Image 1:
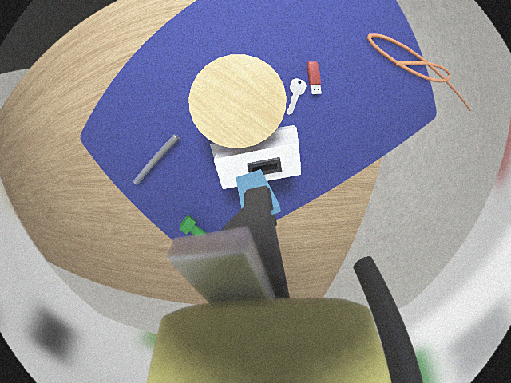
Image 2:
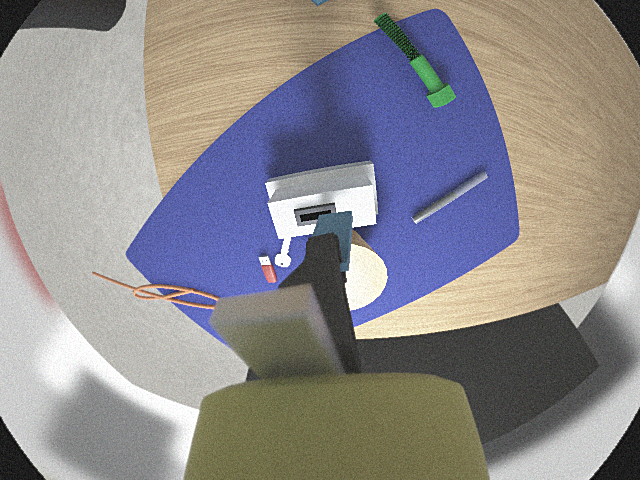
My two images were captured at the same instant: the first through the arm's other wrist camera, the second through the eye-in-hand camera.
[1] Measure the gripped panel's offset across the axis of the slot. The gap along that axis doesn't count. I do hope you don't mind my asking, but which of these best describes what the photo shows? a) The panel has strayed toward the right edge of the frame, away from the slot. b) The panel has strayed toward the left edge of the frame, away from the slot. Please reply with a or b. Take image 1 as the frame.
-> b
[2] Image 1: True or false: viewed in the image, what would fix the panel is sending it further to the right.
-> True
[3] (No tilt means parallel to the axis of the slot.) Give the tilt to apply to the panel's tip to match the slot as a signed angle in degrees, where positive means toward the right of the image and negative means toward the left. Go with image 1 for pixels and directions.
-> +8°
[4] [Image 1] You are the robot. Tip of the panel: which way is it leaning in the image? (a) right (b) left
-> b
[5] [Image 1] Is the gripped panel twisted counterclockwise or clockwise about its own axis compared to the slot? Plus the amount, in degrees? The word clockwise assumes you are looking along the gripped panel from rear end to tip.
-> Counterclockwise, 3°
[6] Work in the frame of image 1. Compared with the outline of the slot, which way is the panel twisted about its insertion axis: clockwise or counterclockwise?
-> It's twisted counterclockwise.
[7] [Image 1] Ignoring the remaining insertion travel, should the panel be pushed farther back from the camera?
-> No.
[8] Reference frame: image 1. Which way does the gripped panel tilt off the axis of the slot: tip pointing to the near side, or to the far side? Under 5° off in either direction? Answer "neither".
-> neither
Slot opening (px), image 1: (264, 168)
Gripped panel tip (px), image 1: (249, 175)
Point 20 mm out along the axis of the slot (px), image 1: (266, 176)
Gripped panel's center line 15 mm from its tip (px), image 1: (251, 182)
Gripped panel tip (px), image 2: (336, 216)
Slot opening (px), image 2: (315, 215)
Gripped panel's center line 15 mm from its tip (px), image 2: (334, 225)
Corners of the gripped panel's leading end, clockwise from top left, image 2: (319, 215), (351, 210), (353, 217), (321, 222)
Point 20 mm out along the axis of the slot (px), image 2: (314, 227)
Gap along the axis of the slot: 8.7 mm
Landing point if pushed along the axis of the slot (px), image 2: (335, 211)
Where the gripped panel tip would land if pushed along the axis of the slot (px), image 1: (249, 172)
